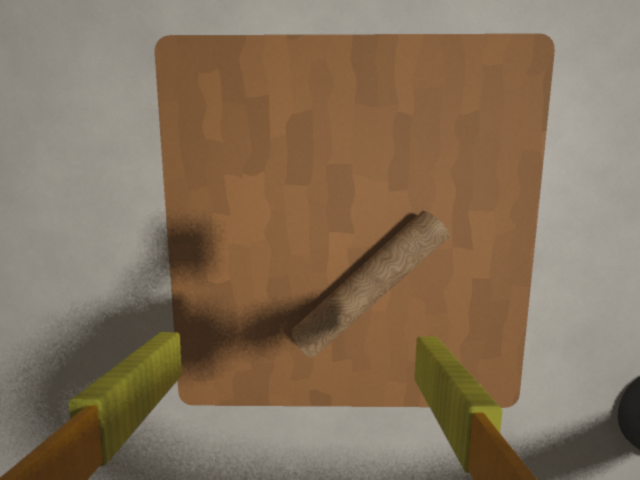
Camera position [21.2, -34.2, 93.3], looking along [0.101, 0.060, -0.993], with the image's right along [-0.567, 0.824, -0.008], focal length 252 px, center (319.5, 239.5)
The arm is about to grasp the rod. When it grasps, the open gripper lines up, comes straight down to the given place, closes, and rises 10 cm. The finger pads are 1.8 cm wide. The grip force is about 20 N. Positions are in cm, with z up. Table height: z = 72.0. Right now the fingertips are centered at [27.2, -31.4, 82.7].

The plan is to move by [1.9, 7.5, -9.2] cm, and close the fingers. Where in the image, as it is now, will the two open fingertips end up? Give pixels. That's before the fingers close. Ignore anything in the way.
[306, 357] and [432, 359]

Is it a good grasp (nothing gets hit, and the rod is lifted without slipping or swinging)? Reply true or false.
false
